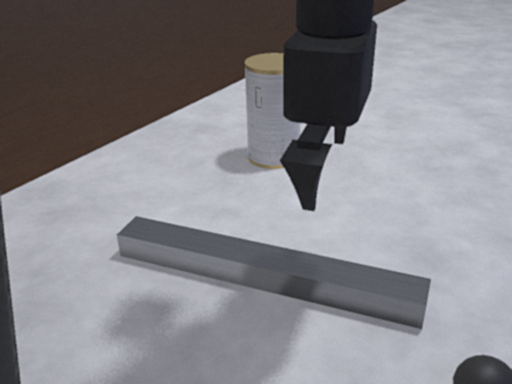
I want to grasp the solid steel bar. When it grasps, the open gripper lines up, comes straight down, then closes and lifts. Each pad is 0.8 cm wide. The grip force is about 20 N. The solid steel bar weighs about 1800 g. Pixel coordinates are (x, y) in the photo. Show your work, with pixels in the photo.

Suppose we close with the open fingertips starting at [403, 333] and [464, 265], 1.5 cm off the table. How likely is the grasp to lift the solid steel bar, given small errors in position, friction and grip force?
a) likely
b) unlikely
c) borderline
Way in: clear.
The fingers overlap it by 0.9 cm from their tips.
They only catch its edge, so the first finger pushes it aside.
Answer: b
